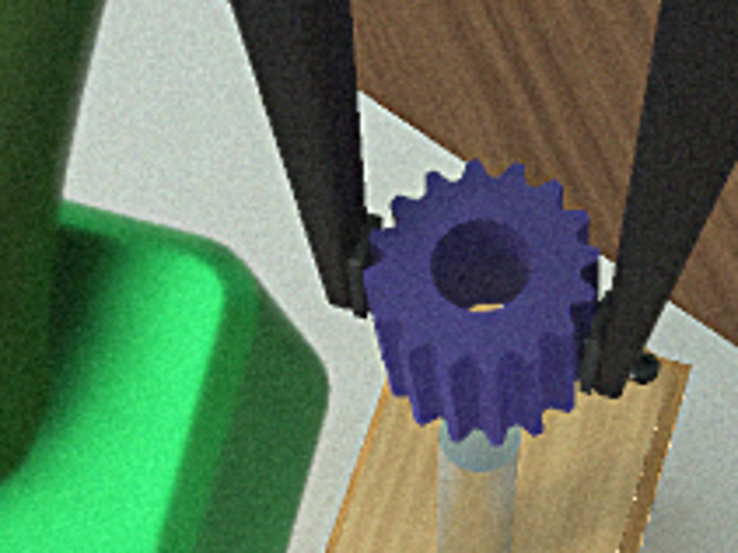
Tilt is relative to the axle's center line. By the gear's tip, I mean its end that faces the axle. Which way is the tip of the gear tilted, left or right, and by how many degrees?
Right, 5 degrees
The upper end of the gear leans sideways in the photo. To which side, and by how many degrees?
Left, 5°
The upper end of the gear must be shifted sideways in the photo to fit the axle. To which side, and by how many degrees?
Right, 5°
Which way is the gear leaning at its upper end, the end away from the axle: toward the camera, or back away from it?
Toward the camera
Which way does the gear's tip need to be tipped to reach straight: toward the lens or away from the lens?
Toward the lens, by 3°.
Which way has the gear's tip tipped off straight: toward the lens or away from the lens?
Away from the lens, by 3°.
